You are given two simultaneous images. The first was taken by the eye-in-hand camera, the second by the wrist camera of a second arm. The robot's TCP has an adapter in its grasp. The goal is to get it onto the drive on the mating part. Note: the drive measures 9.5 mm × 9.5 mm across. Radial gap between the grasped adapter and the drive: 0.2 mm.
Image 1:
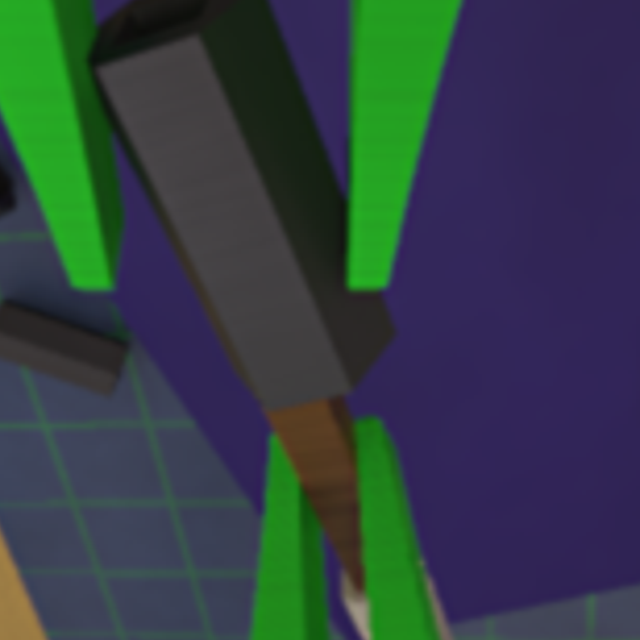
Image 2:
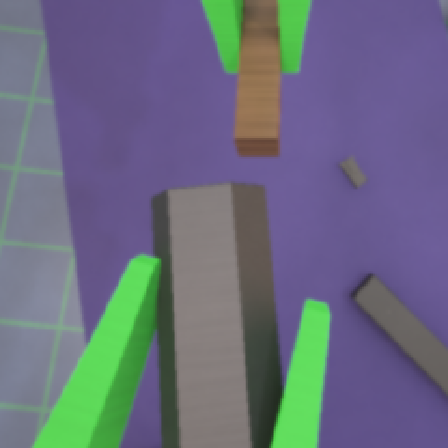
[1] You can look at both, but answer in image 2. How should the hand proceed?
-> Tilt the adapter's tail end 8° left and 13° closer to the camera, pivoting on its leading end. Move the adapter 9 mm right and 10 mm farther from the camera. Then guide it straight on.
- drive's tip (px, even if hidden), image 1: [286, 361]
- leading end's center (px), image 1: [316, 355]
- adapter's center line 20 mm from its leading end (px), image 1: [255, 221]
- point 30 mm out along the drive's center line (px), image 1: [219, 210]
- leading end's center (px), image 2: [208, 190]
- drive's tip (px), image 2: [257, 147]
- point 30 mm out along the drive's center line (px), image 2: [251, 288]
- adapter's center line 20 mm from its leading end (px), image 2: [215, 302]
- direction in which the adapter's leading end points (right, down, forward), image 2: [-0.10, -0.97, 0.21]
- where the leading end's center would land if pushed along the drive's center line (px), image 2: [214, 123]
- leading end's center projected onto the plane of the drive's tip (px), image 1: [342, 420]
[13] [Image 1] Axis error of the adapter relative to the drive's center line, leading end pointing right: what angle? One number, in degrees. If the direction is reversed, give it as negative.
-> 1
